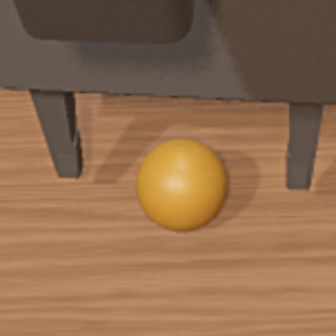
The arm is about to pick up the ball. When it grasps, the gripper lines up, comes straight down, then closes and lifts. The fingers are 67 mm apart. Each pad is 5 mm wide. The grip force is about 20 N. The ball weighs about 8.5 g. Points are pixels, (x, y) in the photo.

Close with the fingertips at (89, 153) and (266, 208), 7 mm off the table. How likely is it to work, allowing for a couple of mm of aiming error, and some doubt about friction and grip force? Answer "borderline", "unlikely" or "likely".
borderline
